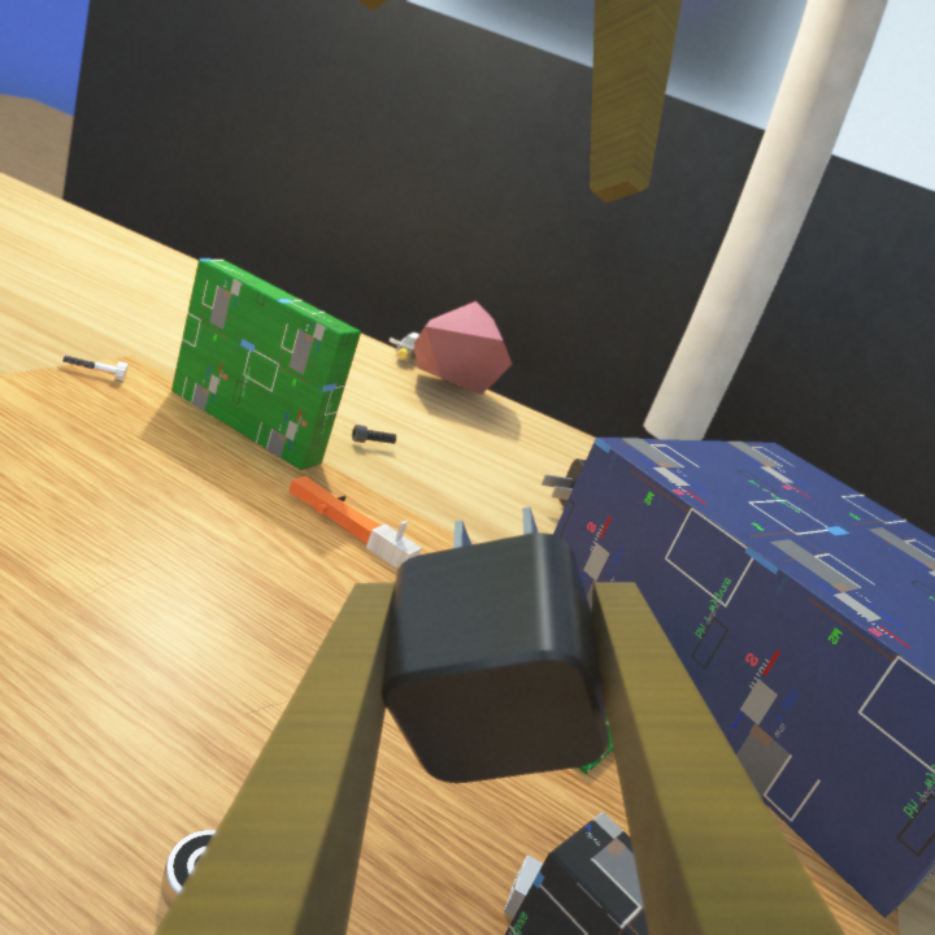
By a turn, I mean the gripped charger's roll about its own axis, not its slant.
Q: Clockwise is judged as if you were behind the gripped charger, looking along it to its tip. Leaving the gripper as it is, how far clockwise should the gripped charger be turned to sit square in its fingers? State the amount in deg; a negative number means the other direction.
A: +15
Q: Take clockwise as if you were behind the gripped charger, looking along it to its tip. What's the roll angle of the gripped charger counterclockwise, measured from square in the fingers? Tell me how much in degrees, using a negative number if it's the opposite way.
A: +15
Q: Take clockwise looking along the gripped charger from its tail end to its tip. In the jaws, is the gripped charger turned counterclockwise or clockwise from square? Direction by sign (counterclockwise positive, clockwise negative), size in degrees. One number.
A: +15
